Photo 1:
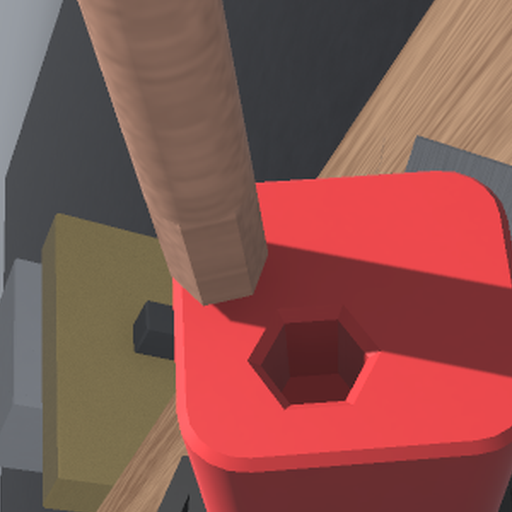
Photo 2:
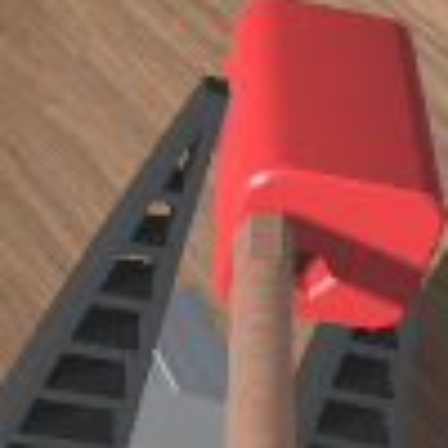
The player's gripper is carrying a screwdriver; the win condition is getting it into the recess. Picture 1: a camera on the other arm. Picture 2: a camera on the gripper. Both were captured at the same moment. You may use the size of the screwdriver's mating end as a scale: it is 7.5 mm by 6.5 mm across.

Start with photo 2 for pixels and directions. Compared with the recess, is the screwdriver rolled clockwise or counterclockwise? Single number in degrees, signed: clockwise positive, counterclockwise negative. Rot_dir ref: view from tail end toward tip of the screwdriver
-9
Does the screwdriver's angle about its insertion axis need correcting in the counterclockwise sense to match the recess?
No.
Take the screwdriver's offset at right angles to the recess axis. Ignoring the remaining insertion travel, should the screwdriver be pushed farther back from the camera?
Yes.
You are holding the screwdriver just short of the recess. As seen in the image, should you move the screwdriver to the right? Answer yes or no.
Yes
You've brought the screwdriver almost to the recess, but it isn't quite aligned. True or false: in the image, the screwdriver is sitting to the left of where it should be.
True
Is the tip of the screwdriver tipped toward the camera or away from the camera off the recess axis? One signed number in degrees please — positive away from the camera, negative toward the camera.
1
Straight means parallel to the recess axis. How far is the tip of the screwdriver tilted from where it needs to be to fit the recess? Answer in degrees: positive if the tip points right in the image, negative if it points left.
+2°
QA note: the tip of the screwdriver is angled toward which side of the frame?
Right
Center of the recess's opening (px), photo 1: (314, 355)
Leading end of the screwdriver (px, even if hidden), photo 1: (220, 268)
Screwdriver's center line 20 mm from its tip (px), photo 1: (167, 60)
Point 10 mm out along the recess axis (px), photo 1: (309, 276)
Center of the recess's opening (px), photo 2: (299, 274)
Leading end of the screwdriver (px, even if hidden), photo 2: (264, 230)
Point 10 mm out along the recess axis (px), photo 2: (303, 326)
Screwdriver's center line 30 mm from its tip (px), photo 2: (260, 399)
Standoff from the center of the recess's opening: 1.0 mm
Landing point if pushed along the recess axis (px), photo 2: (264, 225)
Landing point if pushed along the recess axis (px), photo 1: (222, 276)
